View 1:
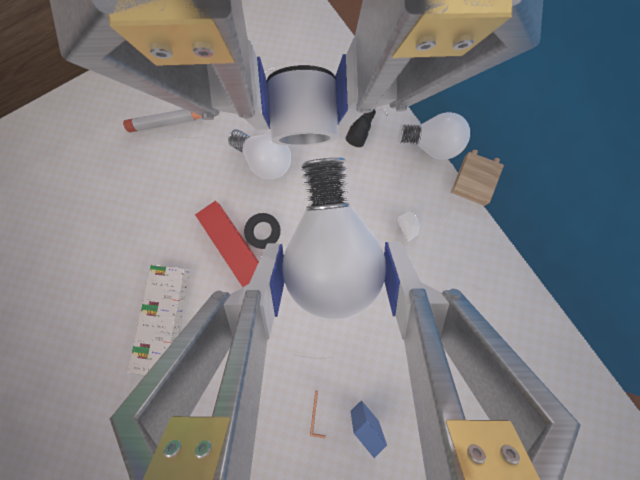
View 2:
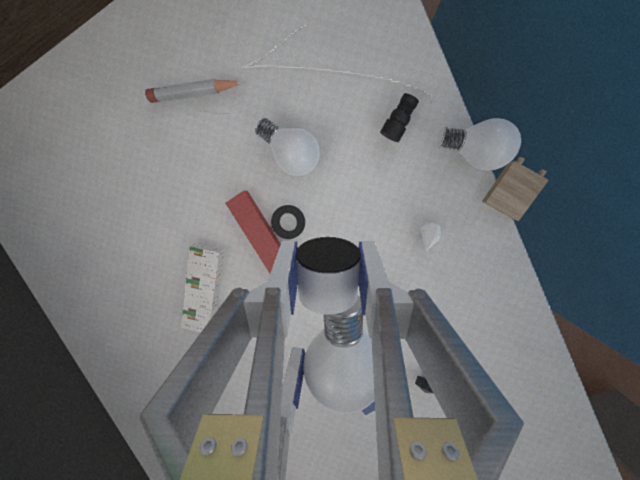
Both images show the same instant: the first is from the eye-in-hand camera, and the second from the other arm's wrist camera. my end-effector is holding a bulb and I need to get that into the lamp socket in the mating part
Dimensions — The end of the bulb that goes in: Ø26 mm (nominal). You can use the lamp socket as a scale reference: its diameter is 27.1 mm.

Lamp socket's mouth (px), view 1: [304, 139]
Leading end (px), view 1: [323, 161]
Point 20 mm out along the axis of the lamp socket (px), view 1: [307, 178]
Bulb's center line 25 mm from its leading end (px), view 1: [327, 206]
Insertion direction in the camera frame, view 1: [-0.06, -0.99, -0.14]
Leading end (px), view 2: [342, 302]
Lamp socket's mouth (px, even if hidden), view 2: [327, 293]
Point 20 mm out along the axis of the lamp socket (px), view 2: [327, 318]
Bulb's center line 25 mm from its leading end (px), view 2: [343, 330]
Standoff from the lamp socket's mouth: 10.9 mm
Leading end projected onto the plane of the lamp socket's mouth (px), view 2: [343, 288]
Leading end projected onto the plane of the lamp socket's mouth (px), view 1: [322, 140]
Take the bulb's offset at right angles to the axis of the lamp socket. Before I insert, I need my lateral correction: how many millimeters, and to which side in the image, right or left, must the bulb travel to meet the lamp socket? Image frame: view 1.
9.2 mm, left
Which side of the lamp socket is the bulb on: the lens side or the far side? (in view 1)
the far side
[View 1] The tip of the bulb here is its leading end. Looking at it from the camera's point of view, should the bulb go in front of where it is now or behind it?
front
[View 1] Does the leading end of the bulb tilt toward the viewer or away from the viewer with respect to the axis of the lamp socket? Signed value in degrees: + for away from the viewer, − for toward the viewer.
0
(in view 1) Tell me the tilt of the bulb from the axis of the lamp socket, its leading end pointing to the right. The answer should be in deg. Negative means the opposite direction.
-3
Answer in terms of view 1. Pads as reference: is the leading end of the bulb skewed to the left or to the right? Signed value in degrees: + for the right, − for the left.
-5
